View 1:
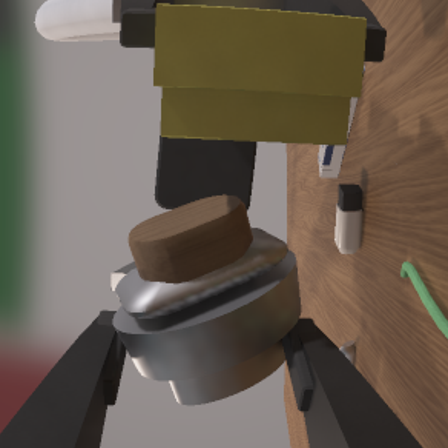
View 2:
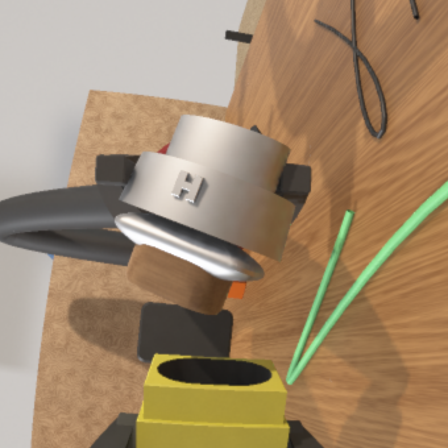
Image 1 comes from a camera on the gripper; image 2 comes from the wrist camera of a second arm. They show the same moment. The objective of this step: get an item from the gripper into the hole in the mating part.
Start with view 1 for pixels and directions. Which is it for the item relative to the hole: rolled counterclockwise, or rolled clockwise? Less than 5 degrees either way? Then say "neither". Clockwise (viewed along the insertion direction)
Clockwise
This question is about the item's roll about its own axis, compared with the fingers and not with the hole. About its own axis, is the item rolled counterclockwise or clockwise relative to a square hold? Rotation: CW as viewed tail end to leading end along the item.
Clockwise
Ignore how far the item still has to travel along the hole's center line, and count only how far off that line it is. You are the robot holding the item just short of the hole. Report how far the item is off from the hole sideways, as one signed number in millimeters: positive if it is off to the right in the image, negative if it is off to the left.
-13 mm
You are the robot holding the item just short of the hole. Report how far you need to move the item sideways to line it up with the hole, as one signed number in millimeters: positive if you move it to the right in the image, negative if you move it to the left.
+13 mm
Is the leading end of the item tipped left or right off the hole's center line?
Left
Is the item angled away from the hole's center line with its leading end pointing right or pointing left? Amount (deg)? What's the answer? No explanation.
18 degrees left
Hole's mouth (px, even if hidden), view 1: [248, 129]
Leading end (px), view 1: [184, 216]
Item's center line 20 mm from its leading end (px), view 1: [207, 292]
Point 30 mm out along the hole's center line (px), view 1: [238, 258]
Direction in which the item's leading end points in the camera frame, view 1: [-0.27, -0.94, -0.20]
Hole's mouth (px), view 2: [214, 370]
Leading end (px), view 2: [171, 294]
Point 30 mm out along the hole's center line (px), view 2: [221, 262]
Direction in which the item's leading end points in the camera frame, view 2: [-0.36, 0.93, 0.11]
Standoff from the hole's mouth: 21 mm
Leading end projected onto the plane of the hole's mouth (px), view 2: [168, 369]
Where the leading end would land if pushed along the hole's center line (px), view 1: [188, 125]
